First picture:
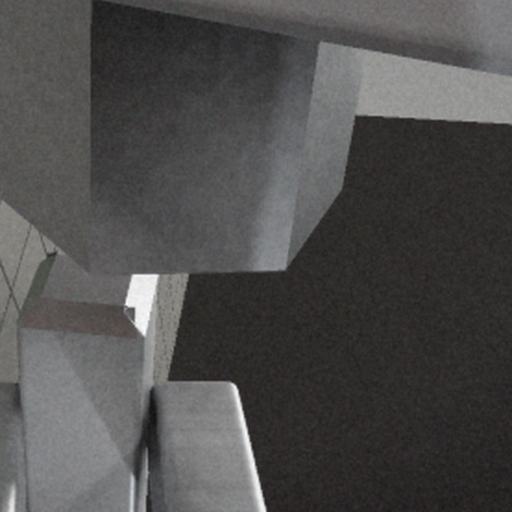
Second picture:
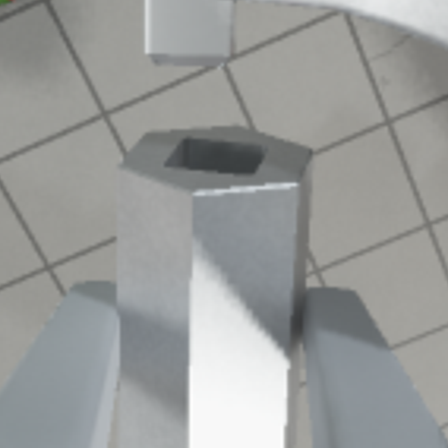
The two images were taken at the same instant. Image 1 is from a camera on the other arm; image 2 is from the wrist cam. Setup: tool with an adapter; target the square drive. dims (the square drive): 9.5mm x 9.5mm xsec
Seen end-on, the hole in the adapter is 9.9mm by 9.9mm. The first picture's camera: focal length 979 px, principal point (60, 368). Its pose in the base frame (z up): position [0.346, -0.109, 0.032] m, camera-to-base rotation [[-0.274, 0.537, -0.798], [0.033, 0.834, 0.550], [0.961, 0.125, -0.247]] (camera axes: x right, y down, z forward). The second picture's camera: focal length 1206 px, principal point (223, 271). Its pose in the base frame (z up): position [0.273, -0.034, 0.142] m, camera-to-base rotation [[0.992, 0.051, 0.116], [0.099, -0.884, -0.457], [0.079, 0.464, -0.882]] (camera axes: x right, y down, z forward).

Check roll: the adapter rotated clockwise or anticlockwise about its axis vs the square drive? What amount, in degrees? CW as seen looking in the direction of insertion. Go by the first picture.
12° anticlockwise
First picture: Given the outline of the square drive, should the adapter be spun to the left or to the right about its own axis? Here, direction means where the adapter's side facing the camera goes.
Left
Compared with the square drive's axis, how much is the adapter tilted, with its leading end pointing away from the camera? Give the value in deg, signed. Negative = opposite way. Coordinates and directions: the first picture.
0
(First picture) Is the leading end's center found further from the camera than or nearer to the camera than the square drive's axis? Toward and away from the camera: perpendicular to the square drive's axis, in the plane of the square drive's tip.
Nearer
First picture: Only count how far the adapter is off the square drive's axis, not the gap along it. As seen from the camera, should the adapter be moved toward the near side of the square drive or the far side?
far
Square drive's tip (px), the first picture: (89, 279)
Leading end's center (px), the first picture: (169, 196)
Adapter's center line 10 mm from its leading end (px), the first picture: (178, 45)
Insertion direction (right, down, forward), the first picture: [0.02, 0.79, 0.61]
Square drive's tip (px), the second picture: (190, 58)
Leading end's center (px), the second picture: (217, 155)
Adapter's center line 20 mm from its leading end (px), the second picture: (213, 320)
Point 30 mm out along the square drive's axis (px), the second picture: (186, 303)
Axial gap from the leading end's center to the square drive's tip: 9.1 mm
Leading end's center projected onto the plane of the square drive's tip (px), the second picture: (219, 74)
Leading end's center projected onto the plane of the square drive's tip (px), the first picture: (163, 310)
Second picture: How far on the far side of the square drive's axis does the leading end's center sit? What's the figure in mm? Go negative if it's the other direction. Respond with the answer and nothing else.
-5.9
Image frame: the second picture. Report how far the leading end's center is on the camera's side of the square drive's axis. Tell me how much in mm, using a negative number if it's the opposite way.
5.9
